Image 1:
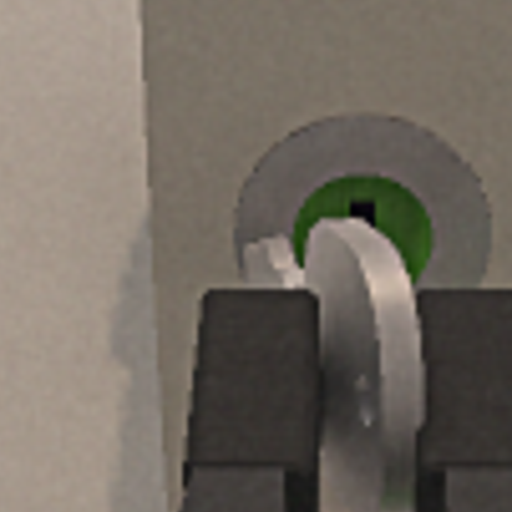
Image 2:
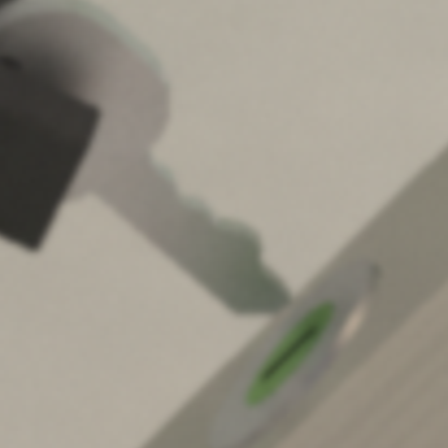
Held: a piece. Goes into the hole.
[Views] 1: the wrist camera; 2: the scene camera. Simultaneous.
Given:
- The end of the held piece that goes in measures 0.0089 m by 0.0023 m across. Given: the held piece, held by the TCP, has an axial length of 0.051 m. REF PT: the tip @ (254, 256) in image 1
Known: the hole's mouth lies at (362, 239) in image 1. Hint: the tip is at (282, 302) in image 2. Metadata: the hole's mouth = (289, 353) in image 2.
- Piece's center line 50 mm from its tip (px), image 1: (397, 411)
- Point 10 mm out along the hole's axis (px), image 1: (362, 279)
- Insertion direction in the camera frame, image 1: [0.00, -0.35, 0.94]
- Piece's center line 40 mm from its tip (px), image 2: (45, 98)
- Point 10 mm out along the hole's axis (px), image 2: (221, 298)
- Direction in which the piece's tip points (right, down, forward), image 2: [0.69, 0.54, 0.49]
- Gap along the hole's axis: 1.9 mm
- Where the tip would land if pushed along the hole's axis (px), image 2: (295, 313)
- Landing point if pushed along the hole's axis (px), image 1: (256, 248)

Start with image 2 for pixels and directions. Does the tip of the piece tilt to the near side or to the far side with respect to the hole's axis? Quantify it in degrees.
Far side, 19 degrees

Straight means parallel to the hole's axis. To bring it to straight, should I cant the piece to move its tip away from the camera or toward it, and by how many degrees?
Tip toward the camera, 19°

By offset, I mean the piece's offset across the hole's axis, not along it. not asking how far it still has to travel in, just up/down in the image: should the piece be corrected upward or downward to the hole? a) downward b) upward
a

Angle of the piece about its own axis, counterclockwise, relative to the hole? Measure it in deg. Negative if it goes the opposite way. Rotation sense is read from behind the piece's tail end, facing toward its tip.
0

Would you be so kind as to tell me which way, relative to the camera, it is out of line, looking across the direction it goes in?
Away from the camera

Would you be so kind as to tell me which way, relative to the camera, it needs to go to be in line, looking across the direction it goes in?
Toward the camera

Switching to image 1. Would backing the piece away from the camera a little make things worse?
Yes

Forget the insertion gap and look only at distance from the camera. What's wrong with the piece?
Too far from the camera.
